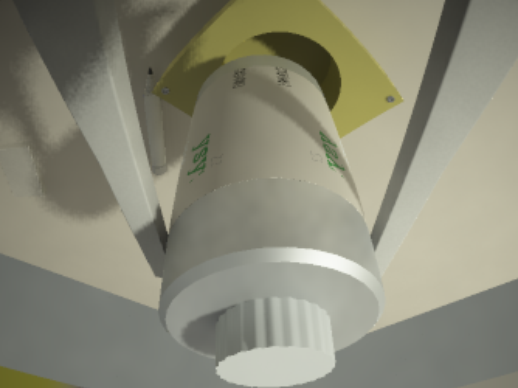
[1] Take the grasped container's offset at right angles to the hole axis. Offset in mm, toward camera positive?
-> -5 mm
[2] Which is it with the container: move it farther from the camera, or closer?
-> Move it closer to the camera, 5 mm.
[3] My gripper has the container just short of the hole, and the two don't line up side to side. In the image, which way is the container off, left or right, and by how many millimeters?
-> Left, 9 mm
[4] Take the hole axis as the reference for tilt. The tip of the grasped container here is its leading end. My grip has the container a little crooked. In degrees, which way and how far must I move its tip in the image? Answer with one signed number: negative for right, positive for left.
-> -2.7°
